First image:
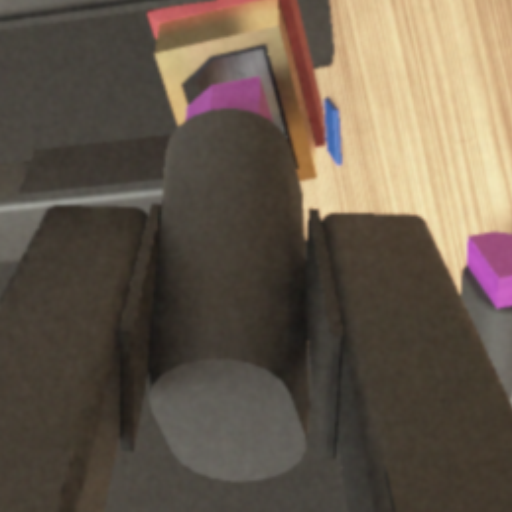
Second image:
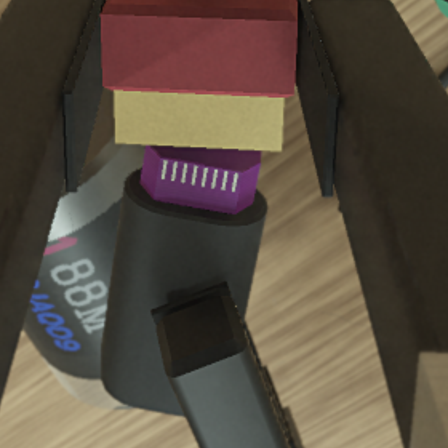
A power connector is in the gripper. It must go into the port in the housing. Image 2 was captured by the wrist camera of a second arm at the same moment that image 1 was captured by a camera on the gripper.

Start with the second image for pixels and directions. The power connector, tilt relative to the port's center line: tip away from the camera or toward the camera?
away
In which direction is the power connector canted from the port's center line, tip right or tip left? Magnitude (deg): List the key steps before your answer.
Tip at (204, 147)
50 mm back along its center line: (163, 381)
If it were straight, that would be at (201, 379)
The difference has a component of 38.5 px left
At about 5.32 px/mm, that's 38.5 / 5.32 = 7.2 mm
Its tail end leans asin(7.2 / 50) = 8° that way, so its tip points right
Answer: 8 degrees right
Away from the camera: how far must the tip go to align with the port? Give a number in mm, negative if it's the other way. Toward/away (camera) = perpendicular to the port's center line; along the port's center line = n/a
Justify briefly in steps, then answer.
The second image: tip at (204, 147), port at (202, 120)
The first image: tip at (237, 135), port at (238, 118)
Let g be the gap along the axis, d the offset away from the second image's camera, and s the offset to the right in the second image
s ≈ 0.3 mm
In the second image it looks 4.7 mm out along the axis: 0.88 g - 0.48 d = 4.7
In the first image it looks -0.1 mm across the axis (right is positive): 0.98 d - 0.19 s = -0.1
Solving: g = 5.3 mm, d = 0.0 mm
Answer: 0.0
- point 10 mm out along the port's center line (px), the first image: (237, 155)
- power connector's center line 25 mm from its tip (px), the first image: (233, 262)
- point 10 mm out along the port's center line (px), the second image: (201, 171)
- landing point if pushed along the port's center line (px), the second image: (204, 120)
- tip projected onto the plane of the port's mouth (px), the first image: (237, 116)
